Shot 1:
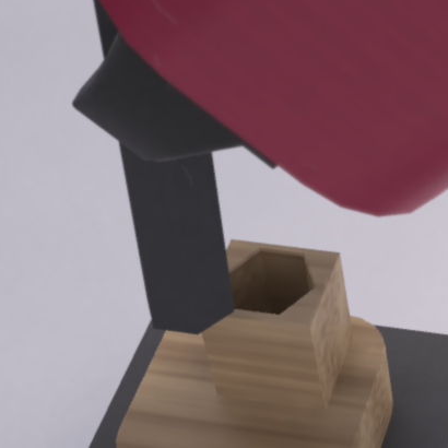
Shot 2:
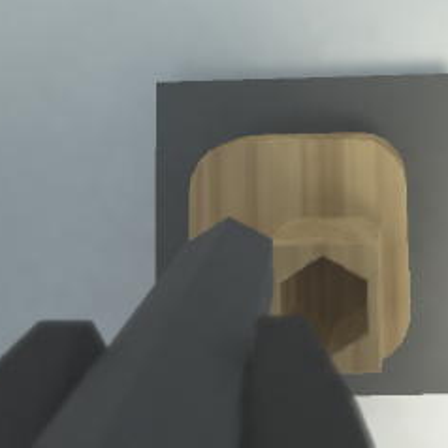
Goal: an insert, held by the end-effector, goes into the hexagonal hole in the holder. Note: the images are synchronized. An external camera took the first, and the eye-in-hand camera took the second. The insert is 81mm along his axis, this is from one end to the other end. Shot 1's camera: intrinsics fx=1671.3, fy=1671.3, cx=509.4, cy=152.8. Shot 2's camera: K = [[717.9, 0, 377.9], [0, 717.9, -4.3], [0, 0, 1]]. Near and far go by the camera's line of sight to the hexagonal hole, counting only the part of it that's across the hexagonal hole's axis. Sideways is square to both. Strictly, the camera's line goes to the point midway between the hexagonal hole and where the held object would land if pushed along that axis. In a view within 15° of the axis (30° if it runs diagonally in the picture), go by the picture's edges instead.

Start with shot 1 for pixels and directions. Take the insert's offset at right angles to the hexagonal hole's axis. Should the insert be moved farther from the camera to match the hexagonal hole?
Yes
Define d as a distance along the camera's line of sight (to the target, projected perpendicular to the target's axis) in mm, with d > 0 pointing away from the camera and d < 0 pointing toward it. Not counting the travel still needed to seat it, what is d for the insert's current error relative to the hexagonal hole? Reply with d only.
-8.7
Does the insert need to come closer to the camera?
No.
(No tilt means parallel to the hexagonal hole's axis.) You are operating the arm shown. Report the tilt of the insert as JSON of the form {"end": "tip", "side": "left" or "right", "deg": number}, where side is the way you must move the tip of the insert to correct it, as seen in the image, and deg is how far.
{"end": "tip", "side": "right", "deg": 4}
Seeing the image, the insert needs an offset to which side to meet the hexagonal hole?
The right
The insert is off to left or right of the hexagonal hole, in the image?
Left
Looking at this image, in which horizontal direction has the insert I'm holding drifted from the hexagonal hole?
To the left.
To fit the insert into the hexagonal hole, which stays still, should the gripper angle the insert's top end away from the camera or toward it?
Angle the top end 6 degrees toward the camera.
